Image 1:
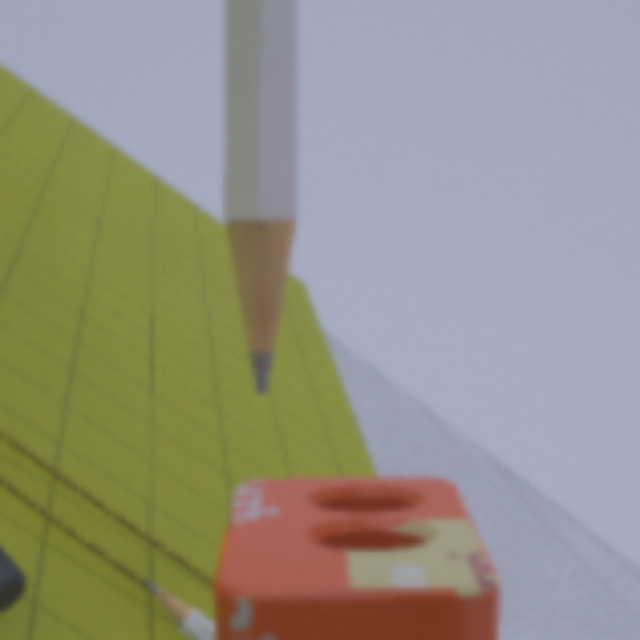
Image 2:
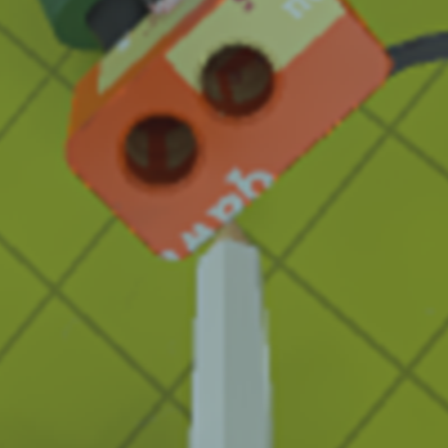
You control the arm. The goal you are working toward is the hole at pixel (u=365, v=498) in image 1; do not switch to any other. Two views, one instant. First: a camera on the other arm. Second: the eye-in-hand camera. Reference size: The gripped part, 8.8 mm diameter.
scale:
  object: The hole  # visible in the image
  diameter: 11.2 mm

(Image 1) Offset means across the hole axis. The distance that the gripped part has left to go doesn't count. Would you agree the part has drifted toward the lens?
Yes
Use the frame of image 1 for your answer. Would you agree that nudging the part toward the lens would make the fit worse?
Yes
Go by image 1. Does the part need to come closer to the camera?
No.
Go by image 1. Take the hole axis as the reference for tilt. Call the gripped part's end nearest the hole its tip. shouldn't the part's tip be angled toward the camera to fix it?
no
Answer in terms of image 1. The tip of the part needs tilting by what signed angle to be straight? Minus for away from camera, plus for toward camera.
-4°
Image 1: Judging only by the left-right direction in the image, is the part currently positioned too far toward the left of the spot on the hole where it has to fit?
Yes
